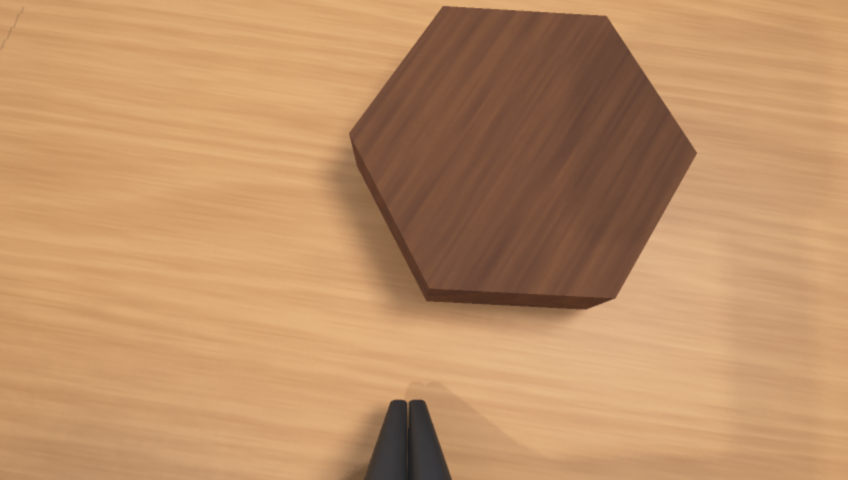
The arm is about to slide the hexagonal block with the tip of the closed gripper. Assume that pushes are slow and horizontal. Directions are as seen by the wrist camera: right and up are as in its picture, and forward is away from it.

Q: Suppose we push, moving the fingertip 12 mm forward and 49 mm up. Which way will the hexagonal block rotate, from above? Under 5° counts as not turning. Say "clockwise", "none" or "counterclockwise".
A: clockwise

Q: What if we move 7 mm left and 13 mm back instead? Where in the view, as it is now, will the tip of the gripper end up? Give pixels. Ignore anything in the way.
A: [371, 436]

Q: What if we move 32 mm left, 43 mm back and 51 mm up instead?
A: [184, 162]
